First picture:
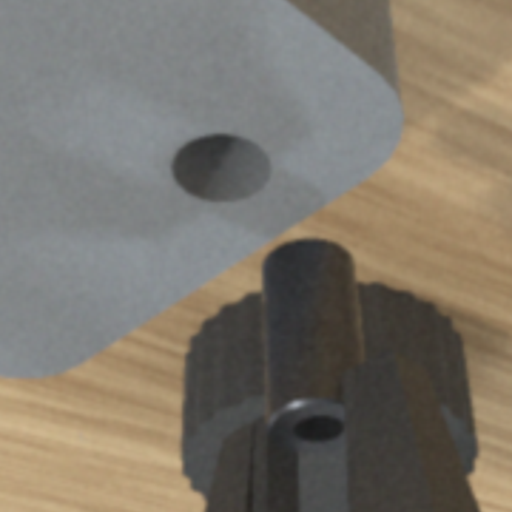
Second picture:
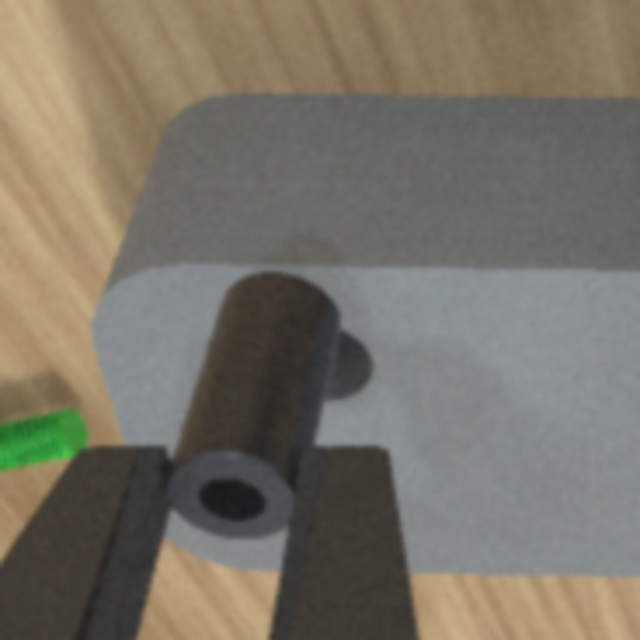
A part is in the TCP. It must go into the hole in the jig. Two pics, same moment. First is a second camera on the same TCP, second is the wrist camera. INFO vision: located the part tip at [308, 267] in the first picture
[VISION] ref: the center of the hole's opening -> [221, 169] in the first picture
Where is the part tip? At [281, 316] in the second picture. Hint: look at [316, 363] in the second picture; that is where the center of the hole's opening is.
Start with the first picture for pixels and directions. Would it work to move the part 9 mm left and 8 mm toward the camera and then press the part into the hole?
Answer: Yes. It's already straight, so go ahead.
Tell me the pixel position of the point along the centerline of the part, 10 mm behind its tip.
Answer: [313, 344]
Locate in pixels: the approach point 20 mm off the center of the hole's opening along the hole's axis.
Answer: [218, 324]
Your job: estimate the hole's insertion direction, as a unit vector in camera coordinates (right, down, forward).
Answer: [-0.02, -0.76, 0.65]
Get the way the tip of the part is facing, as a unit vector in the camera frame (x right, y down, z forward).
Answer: [-0.04, -0.76, 0.65]
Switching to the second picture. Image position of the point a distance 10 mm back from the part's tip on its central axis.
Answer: [258, 403]
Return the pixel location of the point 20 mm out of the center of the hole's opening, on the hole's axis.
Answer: [281, 535]
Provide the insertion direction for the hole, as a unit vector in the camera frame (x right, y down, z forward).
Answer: [0.01, -0.69, 0.73]
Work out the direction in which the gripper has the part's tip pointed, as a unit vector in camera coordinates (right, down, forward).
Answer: [0.03, -0.68, 0.74]
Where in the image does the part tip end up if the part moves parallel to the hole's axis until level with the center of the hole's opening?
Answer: [294, 263]
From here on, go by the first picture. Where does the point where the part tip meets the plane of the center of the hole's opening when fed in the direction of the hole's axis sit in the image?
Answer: [306, 220]
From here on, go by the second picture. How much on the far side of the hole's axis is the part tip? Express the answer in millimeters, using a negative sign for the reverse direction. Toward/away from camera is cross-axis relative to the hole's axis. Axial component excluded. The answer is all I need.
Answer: -12
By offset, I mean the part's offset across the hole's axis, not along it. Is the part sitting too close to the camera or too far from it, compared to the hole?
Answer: Too close
